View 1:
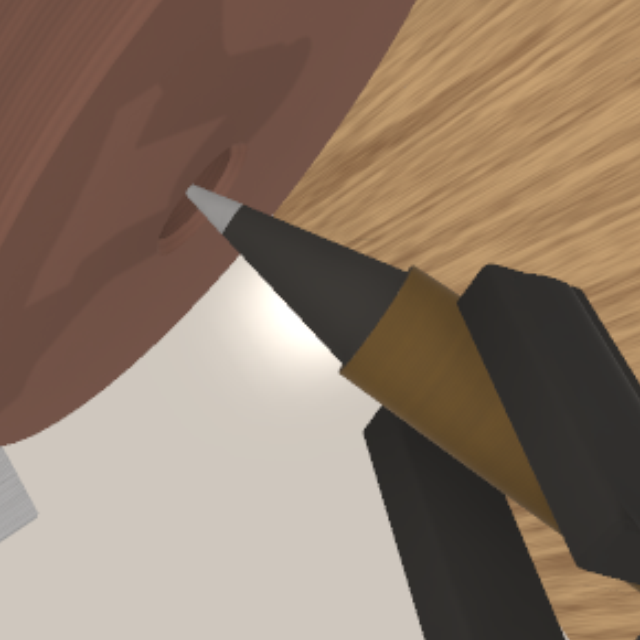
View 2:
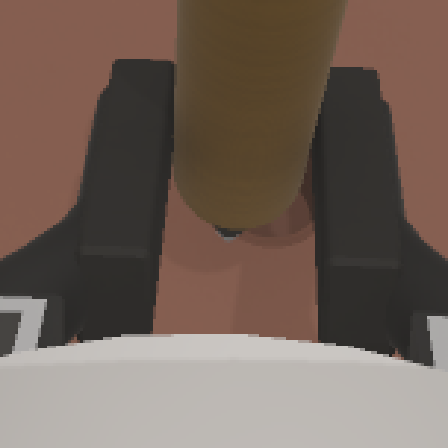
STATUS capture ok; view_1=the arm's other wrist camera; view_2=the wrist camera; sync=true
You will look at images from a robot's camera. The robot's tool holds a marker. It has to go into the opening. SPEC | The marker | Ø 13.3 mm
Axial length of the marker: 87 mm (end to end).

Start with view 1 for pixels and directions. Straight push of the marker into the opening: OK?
No. Swing the marker's back end 3 deg down in the image and 6 deg toward the camera, pivoting on its leading end. Move the marker 9 mm away from the camera. Then push it straight in.
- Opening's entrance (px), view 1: (203, 199)
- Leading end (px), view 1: (189, 189)
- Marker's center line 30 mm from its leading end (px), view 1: (445, 366)
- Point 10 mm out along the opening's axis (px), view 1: (273, 253)
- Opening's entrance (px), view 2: (271, 175)
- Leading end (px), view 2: (227, 235)
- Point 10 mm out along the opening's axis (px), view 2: (276, 153)
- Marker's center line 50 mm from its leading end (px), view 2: (254, 47)
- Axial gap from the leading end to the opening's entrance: 0 mm
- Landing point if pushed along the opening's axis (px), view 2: (227, 236)
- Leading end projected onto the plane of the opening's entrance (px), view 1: (187, 187)
